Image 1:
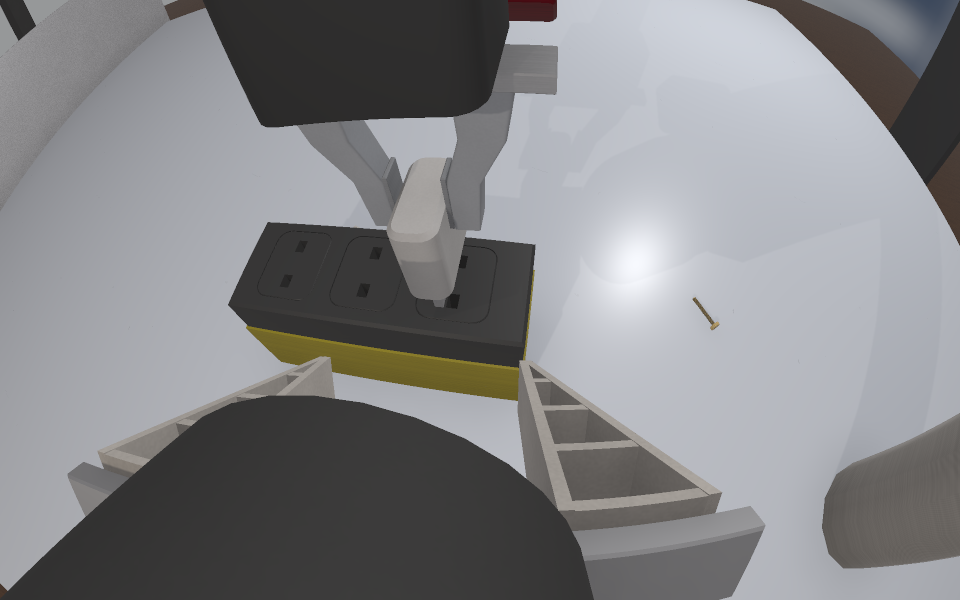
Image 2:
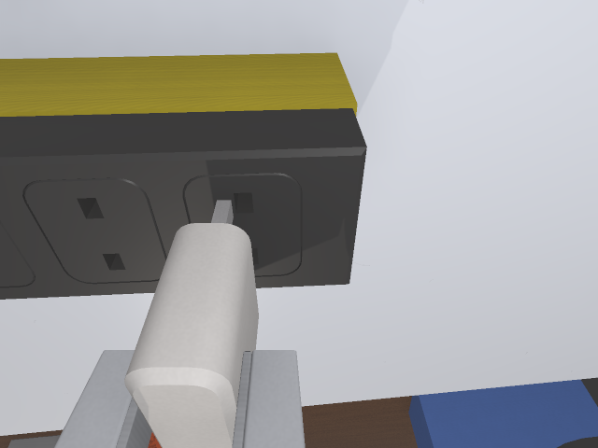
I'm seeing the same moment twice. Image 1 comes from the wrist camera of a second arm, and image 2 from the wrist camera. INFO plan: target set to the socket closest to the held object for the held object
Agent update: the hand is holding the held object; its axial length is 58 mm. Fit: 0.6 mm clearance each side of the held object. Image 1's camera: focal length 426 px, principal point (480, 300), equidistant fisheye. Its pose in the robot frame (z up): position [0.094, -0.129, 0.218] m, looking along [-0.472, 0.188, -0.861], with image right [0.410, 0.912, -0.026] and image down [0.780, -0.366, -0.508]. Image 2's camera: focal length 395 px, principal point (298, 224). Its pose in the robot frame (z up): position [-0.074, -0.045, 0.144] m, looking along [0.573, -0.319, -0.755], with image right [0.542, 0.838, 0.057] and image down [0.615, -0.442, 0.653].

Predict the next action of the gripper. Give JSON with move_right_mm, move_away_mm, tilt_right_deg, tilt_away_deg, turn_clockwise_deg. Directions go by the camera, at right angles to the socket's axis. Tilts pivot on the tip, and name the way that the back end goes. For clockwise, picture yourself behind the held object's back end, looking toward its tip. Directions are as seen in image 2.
{"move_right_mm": 5.1, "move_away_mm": -2.0, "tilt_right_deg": 3, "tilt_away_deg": 0, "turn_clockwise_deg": 0}

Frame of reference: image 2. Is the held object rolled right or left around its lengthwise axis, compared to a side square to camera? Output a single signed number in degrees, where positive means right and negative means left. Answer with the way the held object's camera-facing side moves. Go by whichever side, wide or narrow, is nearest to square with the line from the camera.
-14

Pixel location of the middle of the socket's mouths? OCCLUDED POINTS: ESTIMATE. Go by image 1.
(457, 280)

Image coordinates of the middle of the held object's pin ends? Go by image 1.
(445, 281)

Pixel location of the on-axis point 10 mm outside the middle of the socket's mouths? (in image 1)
(455, 268)

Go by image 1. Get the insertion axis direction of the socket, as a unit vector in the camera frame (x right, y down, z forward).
[0.03, 0.51, 0.86]

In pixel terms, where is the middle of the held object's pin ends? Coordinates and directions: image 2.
(229, 235)

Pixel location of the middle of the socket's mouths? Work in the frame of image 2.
(247, 231)

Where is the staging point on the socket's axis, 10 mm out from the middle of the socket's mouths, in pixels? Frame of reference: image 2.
(245, 254)

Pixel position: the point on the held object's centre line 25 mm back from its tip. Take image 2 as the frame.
(217, 300)

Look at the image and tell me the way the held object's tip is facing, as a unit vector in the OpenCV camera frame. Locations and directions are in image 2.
[0.00, -0.65, 0.76]

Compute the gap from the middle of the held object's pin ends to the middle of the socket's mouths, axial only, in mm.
0

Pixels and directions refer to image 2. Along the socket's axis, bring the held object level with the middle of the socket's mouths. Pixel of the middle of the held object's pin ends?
(229, 234)

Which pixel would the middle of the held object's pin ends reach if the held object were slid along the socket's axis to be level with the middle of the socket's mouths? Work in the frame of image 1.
(445, 281)
